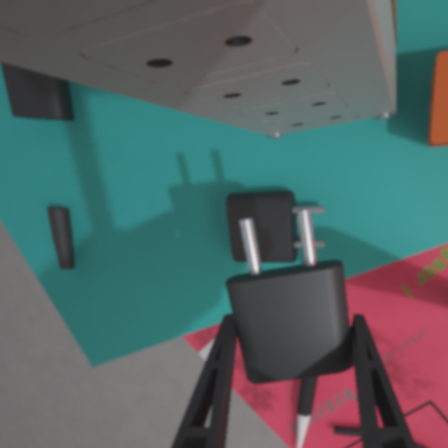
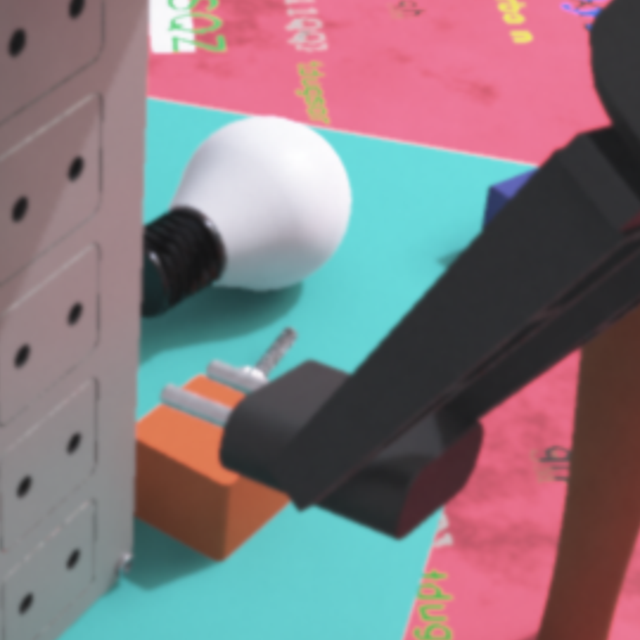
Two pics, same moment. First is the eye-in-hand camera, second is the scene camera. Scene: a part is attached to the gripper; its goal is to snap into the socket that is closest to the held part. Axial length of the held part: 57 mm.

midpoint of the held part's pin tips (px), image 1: [274, 214]
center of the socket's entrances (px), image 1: [260, 89]
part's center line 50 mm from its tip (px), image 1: [297, 353]
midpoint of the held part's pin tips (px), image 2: [187, 381]
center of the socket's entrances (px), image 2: [49, 335]
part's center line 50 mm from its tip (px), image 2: [410, 467]
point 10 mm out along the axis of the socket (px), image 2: [86, 351]
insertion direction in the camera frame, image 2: [-0.79, -0.38, 0.48]
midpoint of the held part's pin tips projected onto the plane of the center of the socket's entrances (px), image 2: [49, 320]
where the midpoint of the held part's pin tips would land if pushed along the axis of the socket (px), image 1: [256, 86]

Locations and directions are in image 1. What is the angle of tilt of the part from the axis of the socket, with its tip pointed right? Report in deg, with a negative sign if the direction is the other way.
-2

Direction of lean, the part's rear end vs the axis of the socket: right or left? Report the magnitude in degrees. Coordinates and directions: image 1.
right, 2°

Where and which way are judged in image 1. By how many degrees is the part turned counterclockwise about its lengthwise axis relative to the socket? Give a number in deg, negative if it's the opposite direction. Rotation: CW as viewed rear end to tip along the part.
-16

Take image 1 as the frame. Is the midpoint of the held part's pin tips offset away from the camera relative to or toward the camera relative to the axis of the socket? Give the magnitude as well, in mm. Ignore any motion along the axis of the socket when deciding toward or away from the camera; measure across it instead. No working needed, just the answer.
toward, 3.6 mm

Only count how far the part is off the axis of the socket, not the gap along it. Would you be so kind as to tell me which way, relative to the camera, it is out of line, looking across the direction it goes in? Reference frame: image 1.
Toward the camera

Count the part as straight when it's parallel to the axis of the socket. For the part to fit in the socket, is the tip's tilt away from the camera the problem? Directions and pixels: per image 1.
Yes

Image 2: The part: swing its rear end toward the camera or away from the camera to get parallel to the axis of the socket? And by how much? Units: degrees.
toward, 1°
